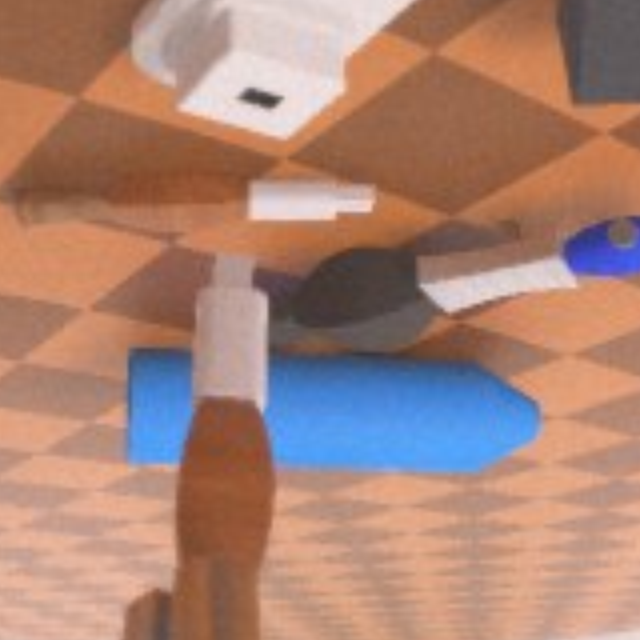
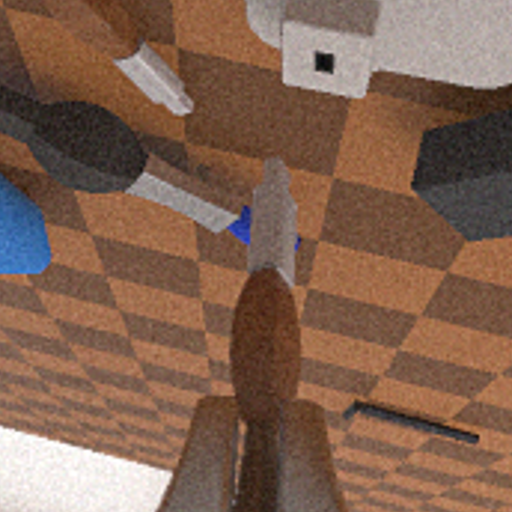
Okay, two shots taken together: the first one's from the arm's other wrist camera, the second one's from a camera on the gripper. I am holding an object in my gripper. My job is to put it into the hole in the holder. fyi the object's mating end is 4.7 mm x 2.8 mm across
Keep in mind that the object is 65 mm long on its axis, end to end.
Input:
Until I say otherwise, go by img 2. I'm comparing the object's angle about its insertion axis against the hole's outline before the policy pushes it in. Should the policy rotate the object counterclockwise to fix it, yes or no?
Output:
No.
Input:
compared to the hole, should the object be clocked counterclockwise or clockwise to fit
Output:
clockwise
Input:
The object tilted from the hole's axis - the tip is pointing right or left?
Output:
Left
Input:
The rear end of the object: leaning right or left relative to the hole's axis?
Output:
Right
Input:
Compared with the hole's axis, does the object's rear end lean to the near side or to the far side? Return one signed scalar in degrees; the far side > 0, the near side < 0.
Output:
-11
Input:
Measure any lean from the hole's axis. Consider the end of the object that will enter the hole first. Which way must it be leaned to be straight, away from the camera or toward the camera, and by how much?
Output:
Toward the camera, 11°
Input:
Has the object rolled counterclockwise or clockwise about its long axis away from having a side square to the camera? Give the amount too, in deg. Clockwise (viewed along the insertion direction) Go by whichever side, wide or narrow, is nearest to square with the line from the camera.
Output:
Can't tell exactly from this view: somewhere between 2° clockwise and 41° counterclockwise. A closer look or another angle would help.
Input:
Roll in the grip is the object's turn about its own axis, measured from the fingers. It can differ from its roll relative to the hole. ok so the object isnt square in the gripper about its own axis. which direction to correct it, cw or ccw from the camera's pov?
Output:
cw
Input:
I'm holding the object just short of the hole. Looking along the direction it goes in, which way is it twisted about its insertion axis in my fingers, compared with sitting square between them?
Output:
Counterclockwise
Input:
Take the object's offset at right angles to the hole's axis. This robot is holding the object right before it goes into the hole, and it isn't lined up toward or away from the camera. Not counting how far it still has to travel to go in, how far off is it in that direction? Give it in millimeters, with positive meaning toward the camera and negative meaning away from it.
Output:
+3 mm
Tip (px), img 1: (233, 259)
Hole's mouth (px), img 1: (260, 98)
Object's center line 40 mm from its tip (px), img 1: (221, 540)
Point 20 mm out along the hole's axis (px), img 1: (265, 227)
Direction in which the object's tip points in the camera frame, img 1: [0.07, -0.89, 0.45]
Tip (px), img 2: (277, 166)
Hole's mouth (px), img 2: (324, 62)
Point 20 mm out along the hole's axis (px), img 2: (298, 157)
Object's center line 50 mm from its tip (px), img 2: (261, 440)
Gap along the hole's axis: 24 mm
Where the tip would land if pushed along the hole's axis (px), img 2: (310, 48)
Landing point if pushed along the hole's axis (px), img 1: (230, 102)
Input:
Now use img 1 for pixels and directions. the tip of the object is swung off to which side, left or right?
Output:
right
